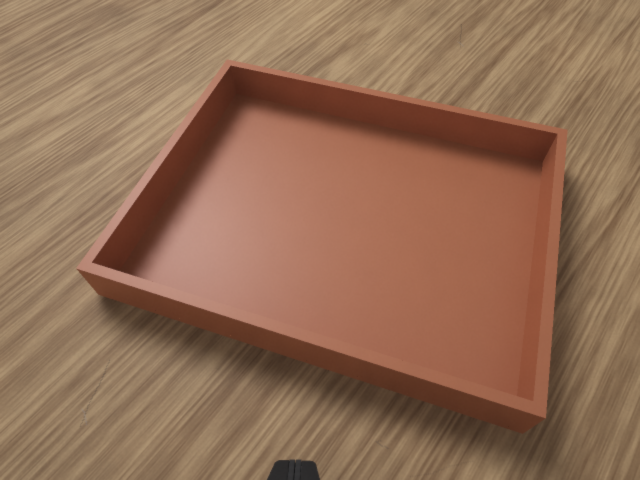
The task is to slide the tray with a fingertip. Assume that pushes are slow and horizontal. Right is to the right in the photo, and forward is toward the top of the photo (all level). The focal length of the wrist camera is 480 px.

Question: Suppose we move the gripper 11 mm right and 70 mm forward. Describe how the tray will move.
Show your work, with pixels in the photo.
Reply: The push goes from [295, 467] to [329, 267].
In the photo, it goes mostly up.
The center of mass is at [344, 215]. Projected to the push's height, it's at [344, 203].
The push's line passes through the center of mass.
Pushing up, through the center of mass, slides it with almost no turn.
Answer: It slides along with almost no turn.
